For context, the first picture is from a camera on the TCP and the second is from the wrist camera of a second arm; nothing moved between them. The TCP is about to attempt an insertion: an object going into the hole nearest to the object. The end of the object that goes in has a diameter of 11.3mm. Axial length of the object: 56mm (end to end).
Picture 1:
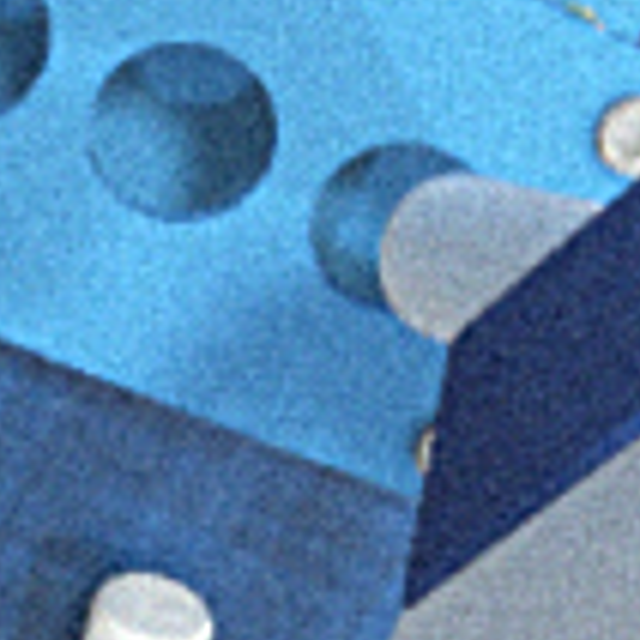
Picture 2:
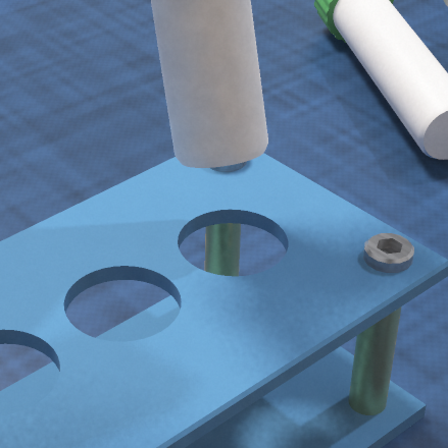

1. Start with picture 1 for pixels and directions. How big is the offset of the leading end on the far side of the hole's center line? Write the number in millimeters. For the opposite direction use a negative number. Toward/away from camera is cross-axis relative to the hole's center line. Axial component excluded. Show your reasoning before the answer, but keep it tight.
Picture 1: leading end at [453, 255], hole at [401, 229]
Picture 2: leading end at [222, 155], hole at [232, 241]
Let g be the gap along the axis, d the offset away from picture 1's camera, and s the offset to the right in picture 1
s ≈ 3.0 mm
In picture 1 it looks 2.6 mm out along the axis: 0.41 g + 0.91 d - 0.03 s = 2.6
In picture 2 it looks 10.2 mm out along the axis: 0.8 g - 0.03 d + 0.6 s = 10.2
Solving: g = 10.4 mm, d = -1.7 mm
Answer: -1.7

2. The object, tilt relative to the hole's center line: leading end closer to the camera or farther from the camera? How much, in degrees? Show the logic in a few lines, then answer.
Leading end at [453, 255]
10 mm back along its center line: [514, 276]
If it were straight, that would be at [474, 321]
The difference has a component of 26.7 px closer to the camera
At about 14.39 px/mm, that's 26.7 / 14.39 = 1.9 mm
Its rear end leans asin(1.9 / 10) = 11° that way, so its leading end points farther from the camera
Answer: Farther, 11°

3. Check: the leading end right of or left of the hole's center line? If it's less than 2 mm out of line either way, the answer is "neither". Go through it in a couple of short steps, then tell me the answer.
Leading end at [453, 255], hole at [401, 229]
Gap along the axis ≈ 10.5 mm
Pushed straight in, it lands at [435, 196]
Its miss has a component of 41.4 px right
Scale that way ≈ 13.8 px/mm
Offset = 41.4 / 13.8 = 3.0 mm
Answer: Right
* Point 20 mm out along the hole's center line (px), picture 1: [434, 355]
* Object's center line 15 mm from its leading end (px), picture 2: [204, 30]
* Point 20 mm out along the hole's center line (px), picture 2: [238, 100]
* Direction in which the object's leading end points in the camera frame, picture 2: [0.16, 0.93, 0.32]
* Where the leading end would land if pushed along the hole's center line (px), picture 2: [220, 226]

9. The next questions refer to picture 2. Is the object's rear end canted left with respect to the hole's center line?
Yes

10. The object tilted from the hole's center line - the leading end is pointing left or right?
Right
